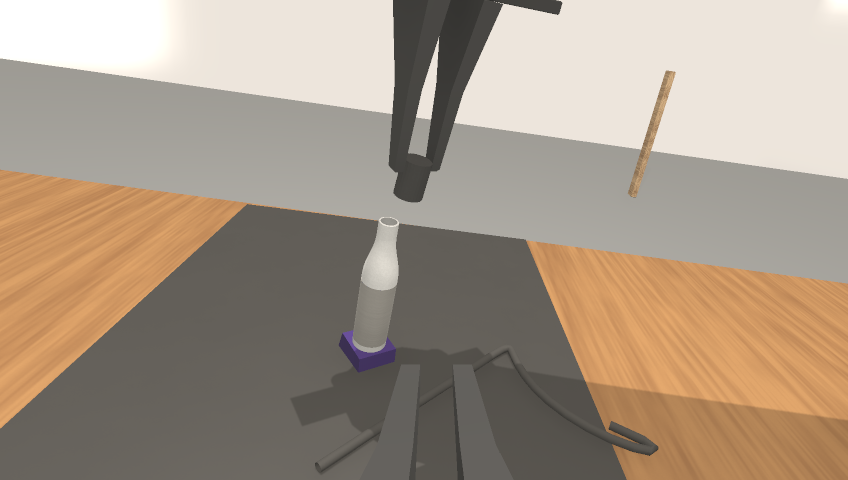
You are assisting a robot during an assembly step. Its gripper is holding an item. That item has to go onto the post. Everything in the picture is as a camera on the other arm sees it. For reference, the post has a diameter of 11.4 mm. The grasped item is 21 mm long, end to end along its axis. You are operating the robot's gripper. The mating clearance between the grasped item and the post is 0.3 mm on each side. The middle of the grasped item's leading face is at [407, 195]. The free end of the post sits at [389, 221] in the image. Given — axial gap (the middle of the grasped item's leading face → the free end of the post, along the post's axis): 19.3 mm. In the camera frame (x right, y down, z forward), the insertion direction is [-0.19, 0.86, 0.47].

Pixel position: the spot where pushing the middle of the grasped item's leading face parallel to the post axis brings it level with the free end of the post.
[402, 227]
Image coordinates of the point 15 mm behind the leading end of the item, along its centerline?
[415, 169]
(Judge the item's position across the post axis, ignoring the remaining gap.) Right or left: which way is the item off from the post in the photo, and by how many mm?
Right, 8 mm
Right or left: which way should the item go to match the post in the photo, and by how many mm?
Left, 8 mm
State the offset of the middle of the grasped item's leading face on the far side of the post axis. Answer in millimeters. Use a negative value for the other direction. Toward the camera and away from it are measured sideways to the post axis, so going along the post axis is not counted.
-4
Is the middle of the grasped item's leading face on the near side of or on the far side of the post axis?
near side
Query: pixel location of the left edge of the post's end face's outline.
[378, 219]
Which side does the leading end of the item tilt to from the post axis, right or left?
left
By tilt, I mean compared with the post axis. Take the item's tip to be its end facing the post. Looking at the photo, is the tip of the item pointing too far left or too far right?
It's pointing too far left.
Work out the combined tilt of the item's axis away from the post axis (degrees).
5 degrees
